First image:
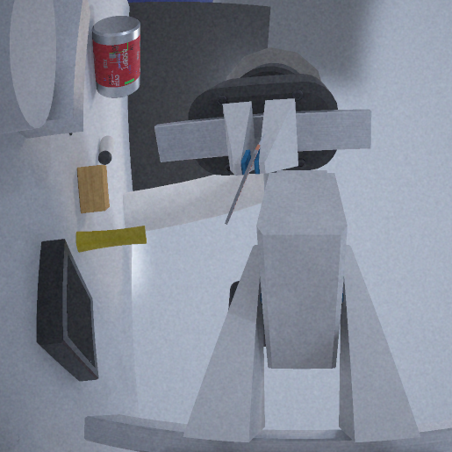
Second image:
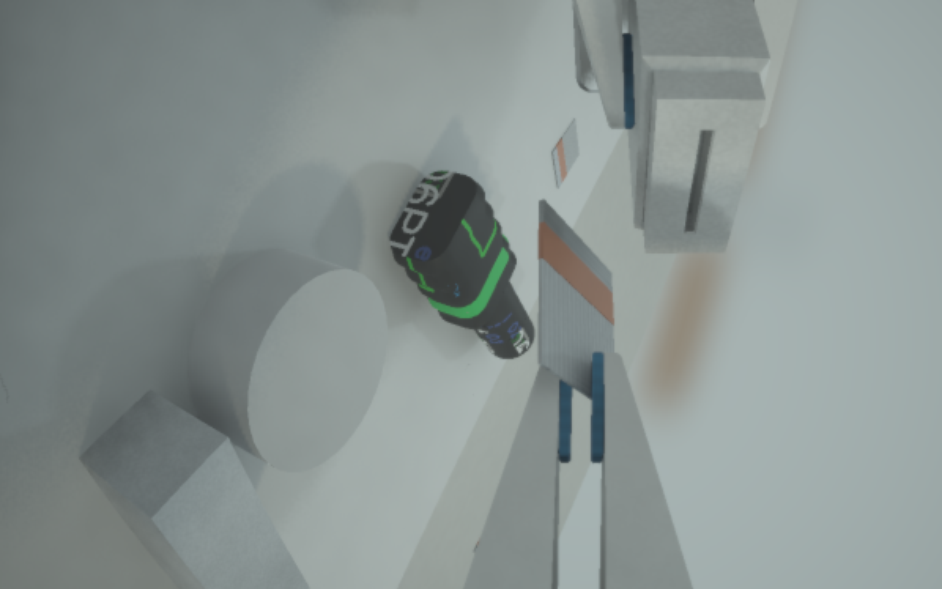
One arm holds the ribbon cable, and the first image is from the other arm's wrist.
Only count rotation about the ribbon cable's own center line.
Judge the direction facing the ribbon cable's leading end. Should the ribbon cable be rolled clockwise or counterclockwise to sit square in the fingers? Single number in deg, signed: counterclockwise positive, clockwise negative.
+27
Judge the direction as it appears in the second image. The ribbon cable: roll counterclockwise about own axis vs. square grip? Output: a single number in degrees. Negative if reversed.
+27
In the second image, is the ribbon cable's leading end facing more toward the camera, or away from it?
away
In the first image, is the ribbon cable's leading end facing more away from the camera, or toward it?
toward
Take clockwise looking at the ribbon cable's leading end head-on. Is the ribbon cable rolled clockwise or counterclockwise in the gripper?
clockwise
